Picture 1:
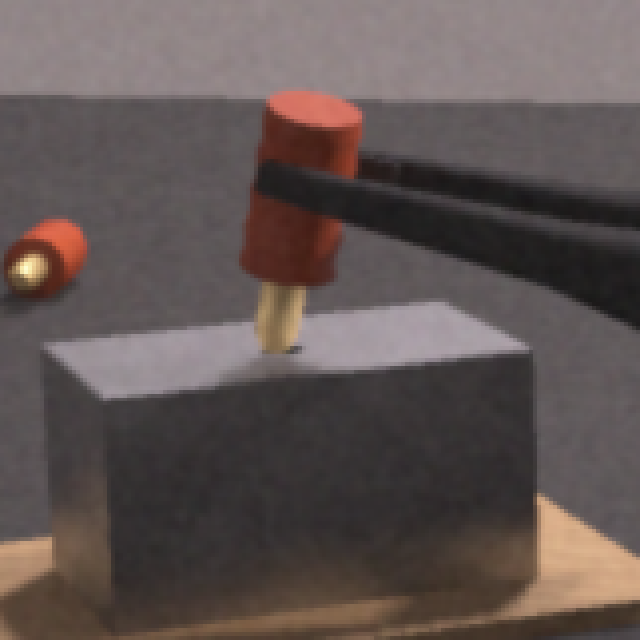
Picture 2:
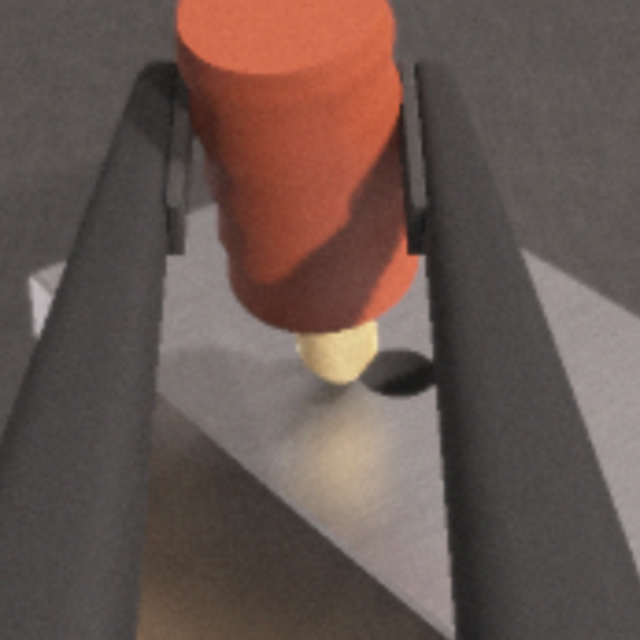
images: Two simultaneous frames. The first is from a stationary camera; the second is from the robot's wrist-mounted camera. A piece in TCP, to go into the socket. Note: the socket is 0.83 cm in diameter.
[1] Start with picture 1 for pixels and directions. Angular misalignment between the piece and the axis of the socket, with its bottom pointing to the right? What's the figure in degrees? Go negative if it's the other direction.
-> -11
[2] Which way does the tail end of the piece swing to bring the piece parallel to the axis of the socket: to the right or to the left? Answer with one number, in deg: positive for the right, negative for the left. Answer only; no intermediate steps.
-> -11
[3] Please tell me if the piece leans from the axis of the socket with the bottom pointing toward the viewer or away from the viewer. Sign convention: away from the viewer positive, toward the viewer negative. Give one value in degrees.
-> 12
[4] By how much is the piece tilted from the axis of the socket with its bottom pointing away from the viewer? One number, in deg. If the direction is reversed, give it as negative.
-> 12
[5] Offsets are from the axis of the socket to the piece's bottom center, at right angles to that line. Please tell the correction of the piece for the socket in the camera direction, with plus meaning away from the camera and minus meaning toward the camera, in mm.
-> +5.7 mm
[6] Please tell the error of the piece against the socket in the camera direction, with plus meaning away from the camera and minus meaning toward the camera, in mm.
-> -5.7 mm
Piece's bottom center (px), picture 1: (273, 348)
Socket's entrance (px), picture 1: (282, 349)
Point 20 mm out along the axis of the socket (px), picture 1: (277, 243)
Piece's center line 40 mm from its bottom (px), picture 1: (308, 146)
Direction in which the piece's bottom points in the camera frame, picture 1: [-0.19, 0.91, 0.37]
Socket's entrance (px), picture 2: (397, 372)
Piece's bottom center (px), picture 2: (341, 364)
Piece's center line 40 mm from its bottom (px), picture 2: (290, 71)
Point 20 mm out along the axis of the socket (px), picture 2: (404, 206)
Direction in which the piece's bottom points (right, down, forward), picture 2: [0.13, 0.76, 0.64]
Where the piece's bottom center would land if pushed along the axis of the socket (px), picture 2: (340, 376)
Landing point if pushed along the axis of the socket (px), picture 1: (274, 356)
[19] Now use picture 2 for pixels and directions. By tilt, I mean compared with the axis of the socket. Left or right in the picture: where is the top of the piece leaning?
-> Left
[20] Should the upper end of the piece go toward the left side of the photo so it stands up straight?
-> No
